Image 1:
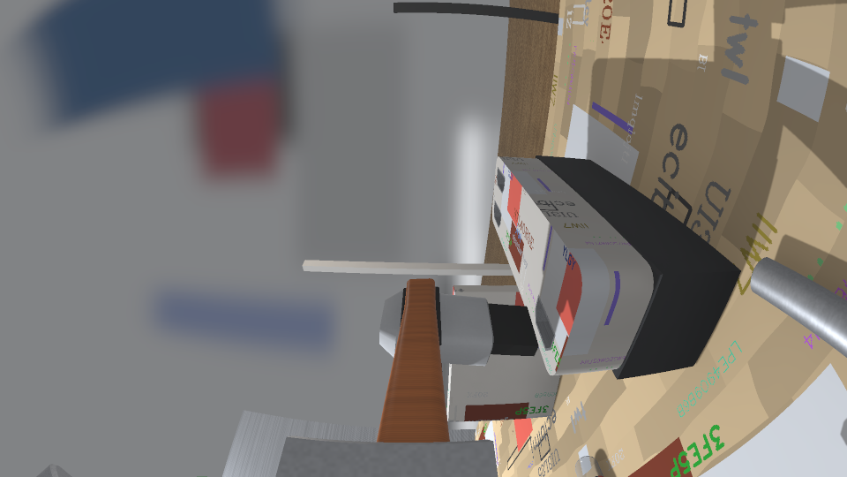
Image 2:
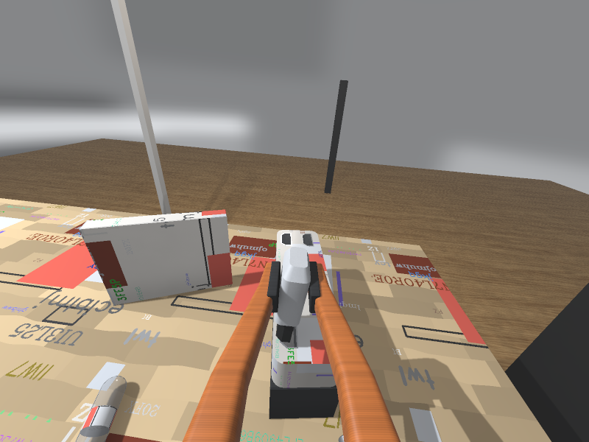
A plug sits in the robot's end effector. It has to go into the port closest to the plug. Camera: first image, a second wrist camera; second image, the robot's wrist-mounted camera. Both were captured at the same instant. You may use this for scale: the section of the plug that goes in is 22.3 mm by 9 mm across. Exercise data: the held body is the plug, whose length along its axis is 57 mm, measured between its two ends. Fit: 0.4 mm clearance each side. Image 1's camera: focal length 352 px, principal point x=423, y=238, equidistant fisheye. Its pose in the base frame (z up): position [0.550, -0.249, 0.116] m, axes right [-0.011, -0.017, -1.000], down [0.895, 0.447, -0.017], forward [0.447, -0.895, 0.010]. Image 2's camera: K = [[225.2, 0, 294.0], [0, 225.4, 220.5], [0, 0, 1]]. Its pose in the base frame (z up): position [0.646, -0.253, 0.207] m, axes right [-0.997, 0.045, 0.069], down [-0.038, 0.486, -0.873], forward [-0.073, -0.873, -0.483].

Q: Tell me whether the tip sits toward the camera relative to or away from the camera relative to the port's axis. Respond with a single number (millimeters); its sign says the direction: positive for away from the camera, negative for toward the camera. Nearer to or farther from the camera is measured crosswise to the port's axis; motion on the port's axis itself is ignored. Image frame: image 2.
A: -1
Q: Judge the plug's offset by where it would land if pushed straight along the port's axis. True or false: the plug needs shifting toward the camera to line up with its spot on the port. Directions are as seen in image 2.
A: False
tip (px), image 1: x=529, y=333
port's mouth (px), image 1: x=543, y=325
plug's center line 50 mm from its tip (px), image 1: x=400, y=323
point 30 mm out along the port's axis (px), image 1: x=467, y=326
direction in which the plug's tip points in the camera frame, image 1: [0.99, 0.11, 0.02]
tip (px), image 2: x=283, y=325
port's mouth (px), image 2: x=288, y=330
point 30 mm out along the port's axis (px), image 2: x=291, y=298
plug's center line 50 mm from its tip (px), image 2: x=296, y=266
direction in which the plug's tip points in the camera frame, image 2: [-0.17, 0.87, 0.46]
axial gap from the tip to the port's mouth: 5 mm
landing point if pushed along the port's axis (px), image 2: x=283, y=330
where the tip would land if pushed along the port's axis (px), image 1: x=541, y=333
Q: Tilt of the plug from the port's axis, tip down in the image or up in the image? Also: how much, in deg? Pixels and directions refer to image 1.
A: down, 4.7°
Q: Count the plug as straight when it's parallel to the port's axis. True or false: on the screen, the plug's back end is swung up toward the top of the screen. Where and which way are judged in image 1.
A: True
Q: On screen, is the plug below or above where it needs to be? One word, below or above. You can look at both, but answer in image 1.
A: below
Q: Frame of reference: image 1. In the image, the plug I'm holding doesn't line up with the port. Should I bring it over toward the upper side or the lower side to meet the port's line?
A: upper
